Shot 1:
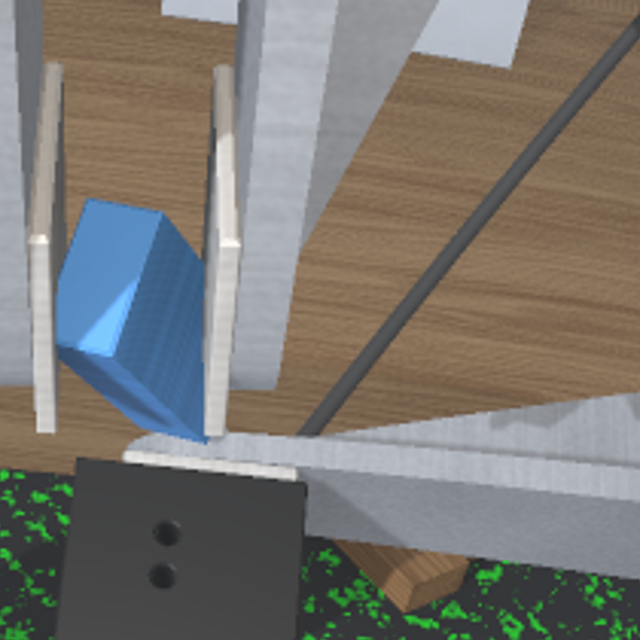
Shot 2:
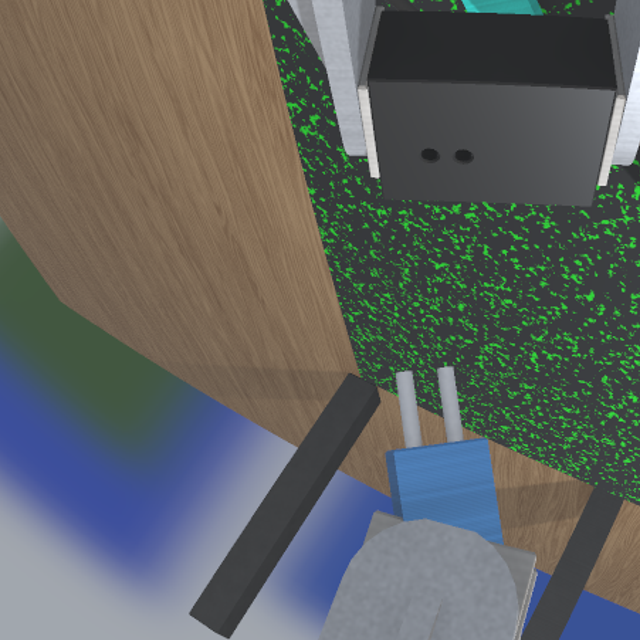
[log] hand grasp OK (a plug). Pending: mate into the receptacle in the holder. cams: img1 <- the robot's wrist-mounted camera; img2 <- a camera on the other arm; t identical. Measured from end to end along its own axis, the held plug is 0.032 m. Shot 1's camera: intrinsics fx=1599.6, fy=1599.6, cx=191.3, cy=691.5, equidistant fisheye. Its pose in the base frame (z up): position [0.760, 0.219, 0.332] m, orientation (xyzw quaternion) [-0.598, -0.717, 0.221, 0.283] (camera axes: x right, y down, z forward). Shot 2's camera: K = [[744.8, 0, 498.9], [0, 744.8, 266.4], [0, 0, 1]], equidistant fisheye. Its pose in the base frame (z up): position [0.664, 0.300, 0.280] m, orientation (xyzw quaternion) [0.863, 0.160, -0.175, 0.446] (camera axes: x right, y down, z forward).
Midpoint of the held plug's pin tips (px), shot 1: (224,405)
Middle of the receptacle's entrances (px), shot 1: (165,554)
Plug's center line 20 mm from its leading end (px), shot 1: (153,331)
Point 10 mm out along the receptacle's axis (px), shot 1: (171,519)
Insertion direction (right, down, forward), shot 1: [-0.07, 0.28, 0.96]
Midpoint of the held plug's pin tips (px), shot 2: (424,370)
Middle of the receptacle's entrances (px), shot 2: (446,156)
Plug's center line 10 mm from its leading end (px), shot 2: (436,453)
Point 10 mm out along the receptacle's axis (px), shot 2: (441,208)
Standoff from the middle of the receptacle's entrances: 36.9 mm
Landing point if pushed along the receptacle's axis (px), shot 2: (443,142)
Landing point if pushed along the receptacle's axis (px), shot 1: (193,554)
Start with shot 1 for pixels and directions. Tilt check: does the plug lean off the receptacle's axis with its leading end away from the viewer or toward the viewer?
Away
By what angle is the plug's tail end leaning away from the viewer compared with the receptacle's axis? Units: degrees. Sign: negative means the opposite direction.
-13
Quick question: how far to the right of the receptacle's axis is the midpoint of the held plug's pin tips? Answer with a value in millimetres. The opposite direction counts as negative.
3.0
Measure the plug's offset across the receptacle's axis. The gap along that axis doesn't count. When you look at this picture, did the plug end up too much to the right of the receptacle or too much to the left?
right
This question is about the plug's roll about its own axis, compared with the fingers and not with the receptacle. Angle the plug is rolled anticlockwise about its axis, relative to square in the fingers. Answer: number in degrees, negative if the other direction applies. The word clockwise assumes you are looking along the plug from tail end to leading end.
-18
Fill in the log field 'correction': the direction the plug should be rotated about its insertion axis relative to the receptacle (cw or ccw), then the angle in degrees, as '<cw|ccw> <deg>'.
ccw 15
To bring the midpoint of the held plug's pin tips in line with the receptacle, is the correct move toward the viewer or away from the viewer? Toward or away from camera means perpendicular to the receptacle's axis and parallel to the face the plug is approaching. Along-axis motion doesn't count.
Toward
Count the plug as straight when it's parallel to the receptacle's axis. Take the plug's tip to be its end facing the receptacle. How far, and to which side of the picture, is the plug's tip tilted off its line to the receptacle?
19° to the right
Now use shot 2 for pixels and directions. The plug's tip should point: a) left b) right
b
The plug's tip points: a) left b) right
a
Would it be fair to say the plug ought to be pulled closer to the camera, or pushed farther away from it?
pushed
